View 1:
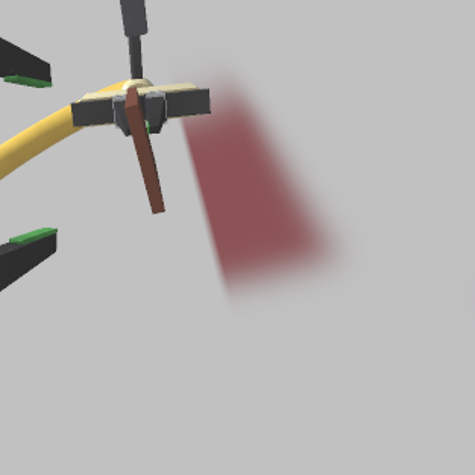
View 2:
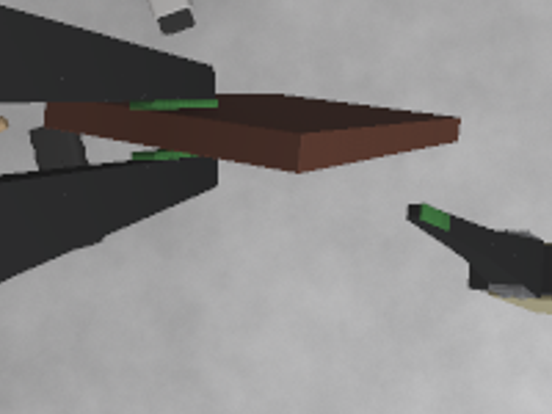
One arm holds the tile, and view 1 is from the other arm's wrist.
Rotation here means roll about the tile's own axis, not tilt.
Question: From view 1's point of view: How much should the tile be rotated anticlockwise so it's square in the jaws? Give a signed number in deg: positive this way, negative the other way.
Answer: -9

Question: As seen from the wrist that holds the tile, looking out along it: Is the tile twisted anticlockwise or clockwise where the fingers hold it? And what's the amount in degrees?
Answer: Clockwise, 9 deg

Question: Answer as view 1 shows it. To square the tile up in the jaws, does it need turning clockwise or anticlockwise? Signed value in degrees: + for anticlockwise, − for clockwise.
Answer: -9

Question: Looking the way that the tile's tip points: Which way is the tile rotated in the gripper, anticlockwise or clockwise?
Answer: Clockwise
